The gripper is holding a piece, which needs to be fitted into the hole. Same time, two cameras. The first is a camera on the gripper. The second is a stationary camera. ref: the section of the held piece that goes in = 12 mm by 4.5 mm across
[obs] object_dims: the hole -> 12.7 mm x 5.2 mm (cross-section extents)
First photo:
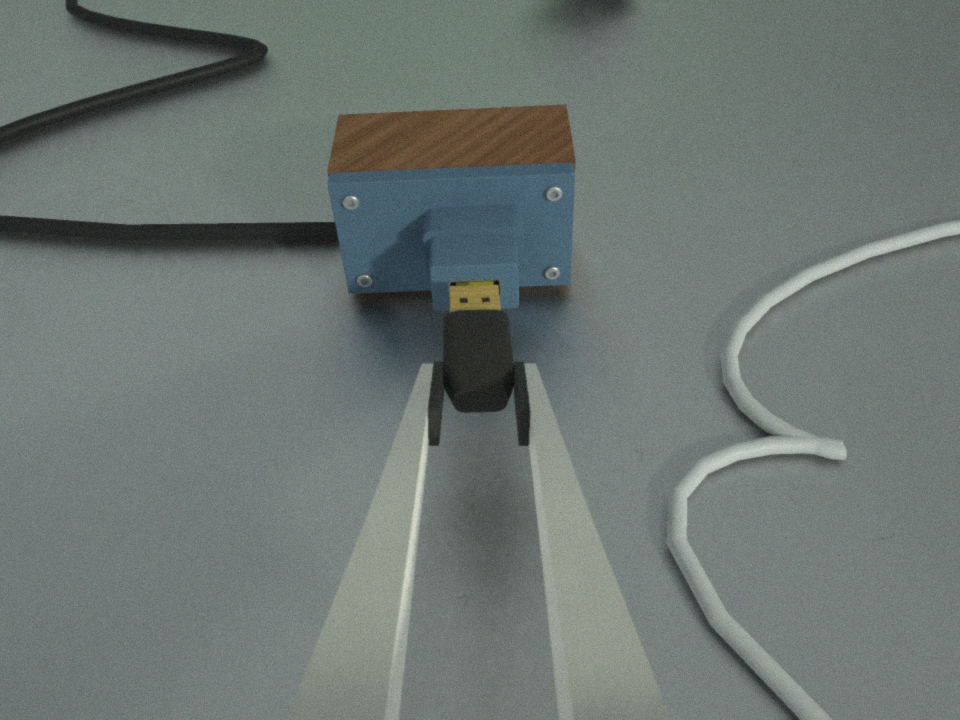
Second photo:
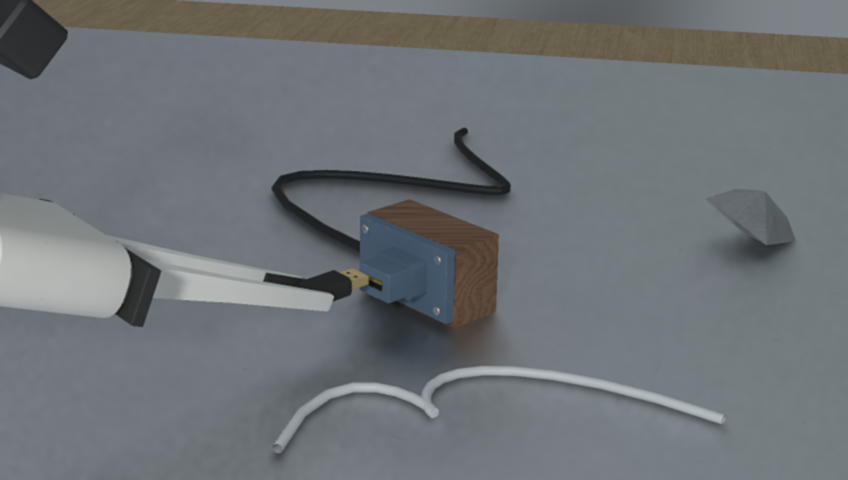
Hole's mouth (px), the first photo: (475, 288)
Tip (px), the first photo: (473, 291)
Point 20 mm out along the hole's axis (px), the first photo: (475, 342)
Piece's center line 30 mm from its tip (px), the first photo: (479, 379)
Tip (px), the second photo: (360, 276)
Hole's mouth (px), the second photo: (373, 283)
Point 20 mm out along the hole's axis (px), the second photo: (342, 294)
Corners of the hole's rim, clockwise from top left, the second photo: (365, 274), (382, 282), (382, 291), (365, 283)
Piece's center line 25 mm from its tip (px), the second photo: (321, 289)
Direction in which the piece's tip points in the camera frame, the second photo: [0.71, -0.24, 0.66]
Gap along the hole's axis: 8 mm
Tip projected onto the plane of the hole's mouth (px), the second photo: (373, 271)
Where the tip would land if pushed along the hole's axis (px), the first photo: (473, 270)
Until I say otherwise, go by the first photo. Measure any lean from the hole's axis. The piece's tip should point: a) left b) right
b
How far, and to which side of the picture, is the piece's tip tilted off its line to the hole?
2° to the left
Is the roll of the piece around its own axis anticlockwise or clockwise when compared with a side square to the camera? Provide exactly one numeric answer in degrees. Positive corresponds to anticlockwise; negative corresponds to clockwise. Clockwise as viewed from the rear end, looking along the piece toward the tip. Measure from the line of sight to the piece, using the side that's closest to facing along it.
-2
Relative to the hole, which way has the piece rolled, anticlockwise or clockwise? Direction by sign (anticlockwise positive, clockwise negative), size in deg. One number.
-2
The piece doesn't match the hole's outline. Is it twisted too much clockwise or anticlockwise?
clockwise
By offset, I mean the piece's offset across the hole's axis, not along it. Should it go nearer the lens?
No
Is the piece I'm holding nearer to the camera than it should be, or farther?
It's nearer than it should be.
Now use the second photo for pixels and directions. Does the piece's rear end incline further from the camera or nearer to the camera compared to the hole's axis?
Nearer
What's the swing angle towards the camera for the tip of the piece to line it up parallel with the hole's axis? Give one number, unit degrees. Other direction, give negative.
2
